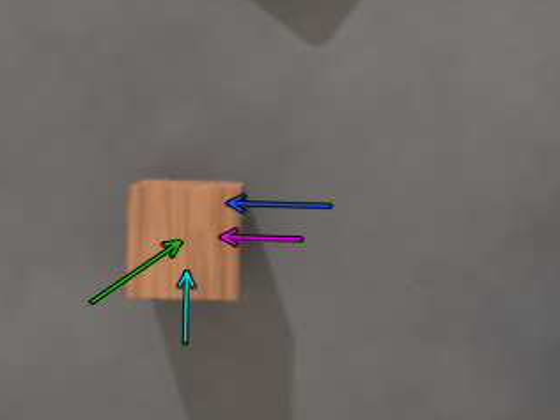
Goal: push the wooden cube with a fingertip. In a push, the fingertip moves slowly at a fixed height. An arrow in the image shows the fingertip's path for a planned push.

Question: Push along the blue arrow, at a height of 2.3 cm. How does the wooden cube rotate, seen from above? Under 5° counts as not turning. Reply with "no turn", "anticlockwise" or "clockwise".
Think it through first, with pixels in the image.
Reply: The push goes from (329, 206) to (228, 203).
In the image, it goes mostly left.
The center of mass is at (188, 235).
The push's line passes above the center of mass.
Pushing left, above the center of mass, turns it counterclockwise.
Answer: anticlockwise
